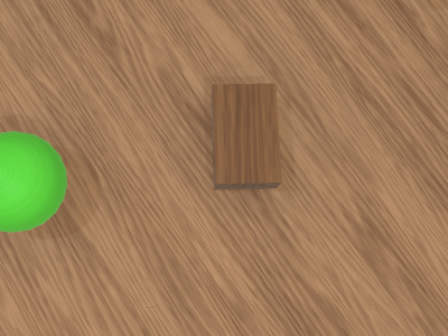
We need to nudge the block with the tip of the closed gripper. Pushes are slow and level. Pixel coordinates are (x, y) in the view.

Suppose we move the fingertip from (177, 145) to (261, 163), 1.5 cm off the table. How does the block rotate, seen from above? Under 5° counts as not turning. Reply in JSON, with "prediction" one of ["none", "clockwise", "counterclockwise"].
{"prediction": "counterclockwise"}
